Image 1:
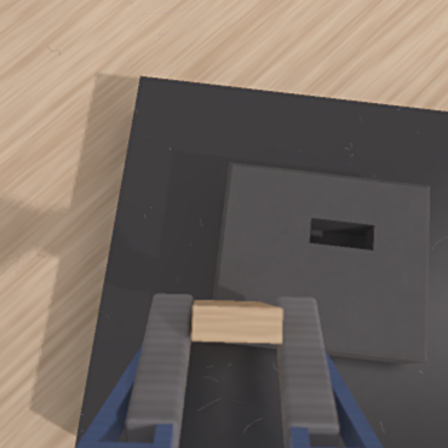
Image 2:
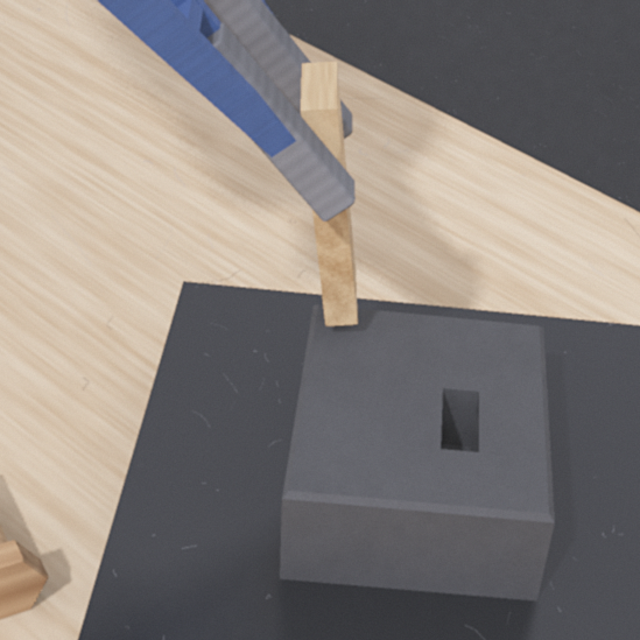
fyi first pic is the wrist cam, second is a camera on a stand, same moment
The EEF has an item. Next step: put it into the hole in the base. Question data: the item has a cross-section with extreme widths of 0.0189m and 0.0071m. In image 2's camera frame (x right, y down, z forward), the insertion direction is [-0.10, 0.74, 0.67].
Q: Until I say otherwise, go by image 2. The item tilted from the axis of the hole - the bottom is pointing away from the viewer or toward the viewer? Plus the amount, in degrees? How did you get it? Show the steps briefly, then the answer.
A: If it were straight, the item would be seen about 54° from end-on
It's seen about 52° from end-on
Its upper end leans 54 - 52 = 2° toward the viewer, so its bottom points away from the viewer
Answer: away, 2 degrees

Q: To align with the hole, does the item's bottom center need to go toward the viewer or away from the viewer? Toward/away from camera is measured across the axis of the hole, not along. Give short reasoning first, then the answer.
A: Image 2: bottom at (341, 299), hole at (460, 419)
Image 1: bottom at (226, 313), hole at (342, 234)
Let g be the gap along the axis, d the offset away from image 2's camera, and s the offset to the right in image 2
s ≈ -28.8 mm
In image 2 it looks 23.2 mm out along the axis: 0.76 g + 0.65 d + 0.04 s = 23.2
In image 1 it looks -9.8 mm across the axis (right is positive): -0.82 d - 0.58 s = -9.8
Solving: g = 4.4 mm, d = 32.3 mm
Answer: toward

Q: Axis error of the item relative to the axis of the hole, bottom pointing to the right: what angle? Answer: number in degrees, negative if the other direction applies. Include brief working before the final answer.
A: Bottom at (341, 299)
50 mm back along its center line: (320, 101)
If it were straight, that would be at (353, 98)
The difference has a component of 31.9 px to the left
At about 4.97 px/mm, that's 31.9 / 4.97 = 6.4 mm
Its upper end leans asin(6.4 / 50) = 7° that way, so its bottom points to the right
Answer: 7

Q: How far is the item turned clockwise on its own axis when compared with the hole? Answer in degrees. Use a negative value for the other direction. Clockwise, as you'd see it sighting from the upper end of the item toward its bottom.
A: -5
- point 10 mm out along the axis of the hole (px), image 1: (348, 227)
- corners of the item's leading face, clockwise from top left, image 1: (194, 299), (259, 301), (258, 327), (193, 325)
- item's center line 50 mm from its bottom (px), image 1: (236, 323)
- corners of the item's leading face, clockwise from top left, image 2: (325, 275), (356, 273), (357, 324), (325, 326)
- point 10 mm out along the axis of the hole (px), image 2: (465, 383)
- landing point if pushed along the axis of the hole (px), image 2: (340, 315)
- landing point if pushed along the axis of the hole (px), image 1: (226, 315)
